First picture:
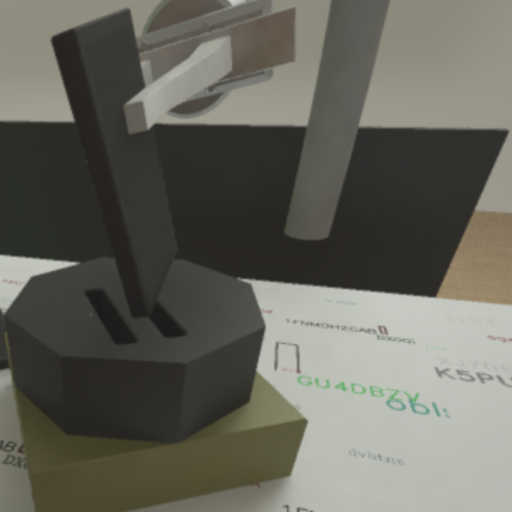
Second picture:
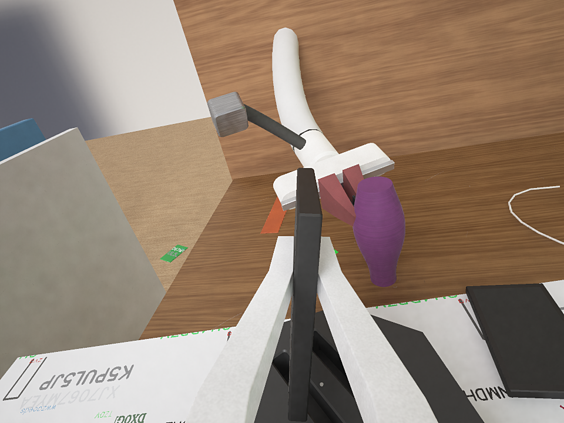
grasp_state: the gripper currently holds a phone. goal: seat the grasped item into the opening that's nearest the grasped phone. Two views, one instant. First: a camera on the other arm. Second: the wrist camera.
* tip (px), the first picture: (156,281)
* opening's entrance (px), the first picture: (152,307)
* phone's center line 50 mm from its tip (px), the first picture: (131,173)
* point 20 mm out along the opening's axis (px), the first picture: (154,269)
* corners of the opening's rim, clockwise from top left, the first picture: (124,285), (141,283), (187,334), (166,337)
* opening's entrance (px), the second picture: (308,394)
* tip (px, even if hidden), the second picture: (297,365)
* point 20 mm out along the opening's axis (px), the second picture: (301,372)
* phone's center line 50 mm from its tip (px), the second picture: (301,286)
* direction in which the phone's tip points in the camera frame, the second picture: [-0.03, 0.93, 0.36]
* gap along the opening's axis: 1.7 cm
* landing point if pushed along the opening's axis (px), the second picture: (303,383)
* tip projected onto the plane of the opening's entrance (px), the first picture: (155,313)
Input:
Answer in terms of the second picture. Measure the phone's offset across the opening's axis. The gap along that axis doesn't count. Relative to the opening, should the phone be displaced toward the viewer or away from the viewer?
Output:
Toward the viewer
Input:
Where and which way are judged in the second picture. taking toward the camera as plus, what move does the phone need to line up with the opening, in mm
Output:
+7 mm
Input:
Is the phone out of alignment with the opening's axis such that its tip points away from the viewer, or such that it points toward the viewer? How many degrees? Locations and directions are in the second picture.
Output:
toward, 5.4°
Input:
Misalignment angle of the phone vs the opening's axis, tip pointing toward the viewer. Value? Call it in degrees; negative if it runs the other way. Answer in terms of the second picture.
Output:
5.4
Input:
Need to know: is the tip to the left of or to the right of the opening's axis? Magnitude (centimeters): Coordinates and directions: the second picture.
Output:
left, 0.1 cm
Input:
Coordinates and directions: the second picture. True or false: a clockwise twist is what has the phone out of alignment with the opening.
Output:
True
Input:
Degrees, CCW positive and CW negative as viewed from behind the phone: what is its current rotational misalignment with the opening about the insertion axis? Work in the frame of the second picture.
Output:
-34.0°
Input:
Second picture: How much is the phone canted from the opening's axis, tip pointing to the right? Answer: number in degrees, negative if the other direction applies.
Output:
-15.5
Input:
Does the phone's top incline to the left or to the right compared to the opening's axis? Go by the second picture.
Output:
right
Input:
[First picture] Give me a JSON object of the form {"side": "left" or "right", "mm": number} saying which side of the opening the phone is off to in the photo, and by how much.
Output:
{"side": "right", "mm": 1}
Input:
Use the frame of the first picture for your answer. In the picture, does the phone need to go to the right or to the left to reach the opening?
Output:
It needs to go to the left.
